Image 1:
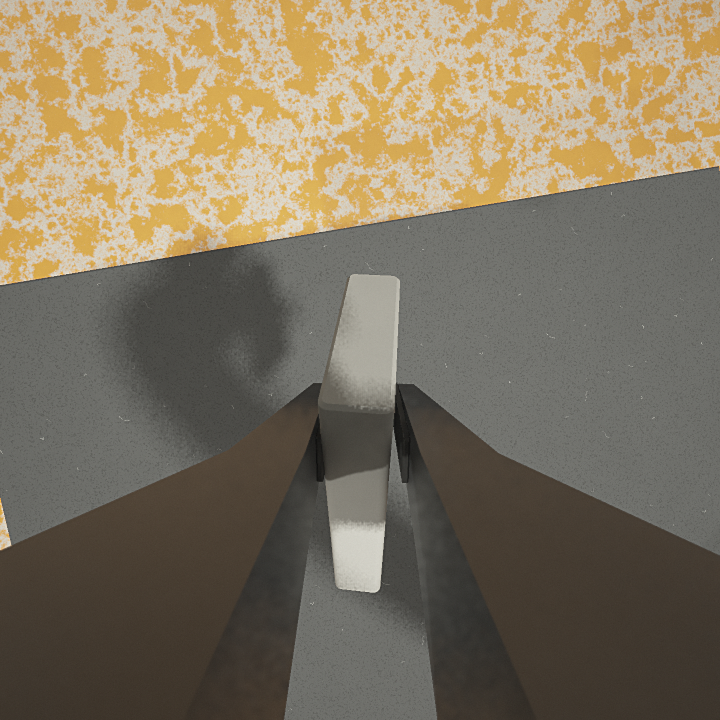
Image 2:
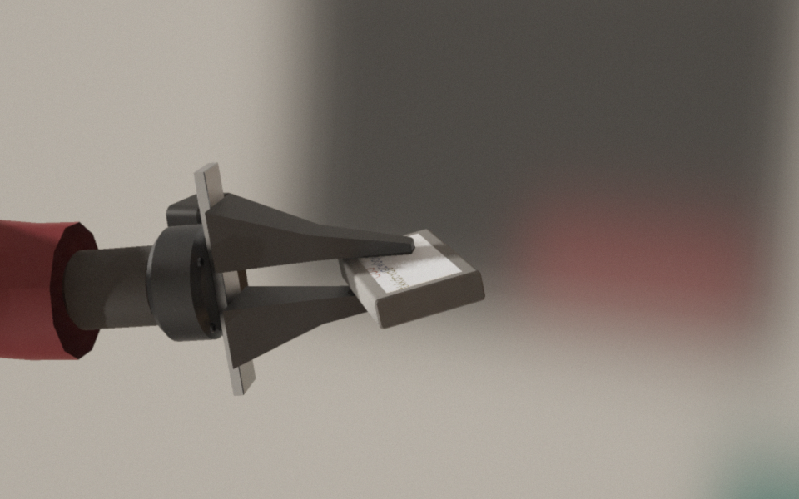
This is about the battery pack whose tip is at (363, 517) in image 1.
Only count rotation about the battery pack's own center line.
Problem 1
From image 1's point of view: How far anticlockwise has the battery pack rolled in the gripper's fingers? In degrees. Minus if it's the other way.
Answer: -4.8
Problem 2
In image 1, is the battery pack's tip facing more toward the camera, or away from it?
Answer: away
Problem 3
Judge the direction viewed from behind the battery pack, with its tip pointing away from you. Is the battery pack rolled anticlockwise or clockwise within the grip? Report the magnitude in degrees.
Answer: 4.8° clockwise
